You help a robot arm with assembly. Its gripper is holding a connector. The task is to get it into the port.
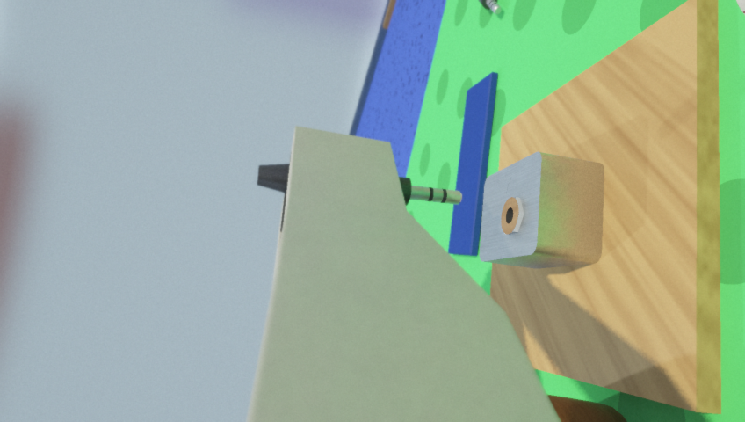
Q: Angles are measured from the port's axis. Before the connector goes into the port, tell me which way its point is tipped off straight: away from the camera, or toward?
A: Away

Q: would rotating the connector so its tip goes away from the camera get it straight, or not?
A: no

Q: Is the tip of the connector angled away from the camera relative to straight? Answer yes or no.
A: yes

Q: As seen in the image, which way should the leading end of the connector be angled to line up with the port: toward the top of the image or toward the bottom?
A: bottom

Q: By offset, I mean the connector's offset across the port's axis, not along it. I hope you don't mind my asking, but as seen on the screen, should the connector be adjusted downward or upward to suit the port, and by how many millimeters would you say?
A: Downward, 2.5 mm

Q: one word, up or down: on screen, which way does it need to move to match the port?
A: down

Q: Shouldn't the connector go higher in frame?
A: No

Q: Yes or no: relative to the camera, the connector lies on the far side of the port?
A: No

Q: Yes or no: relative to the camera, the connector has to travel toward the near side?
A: No
